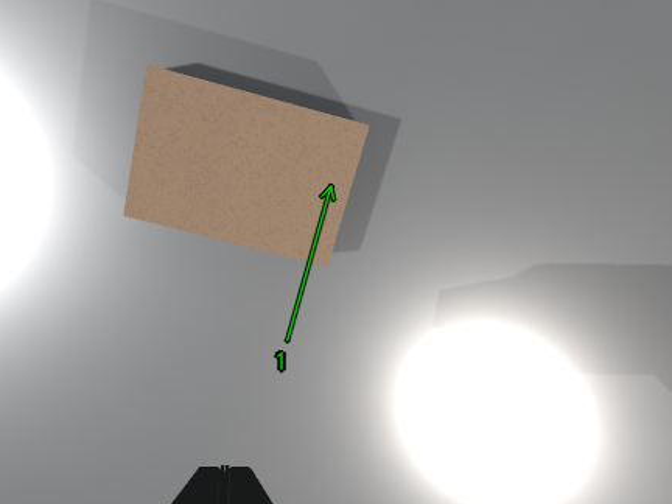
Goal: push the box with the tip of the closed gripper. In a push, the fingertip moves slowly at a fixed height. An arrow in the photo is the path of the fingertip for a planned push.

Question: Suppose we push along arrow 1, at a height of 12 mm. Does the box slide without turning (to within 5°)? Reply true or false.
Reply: false
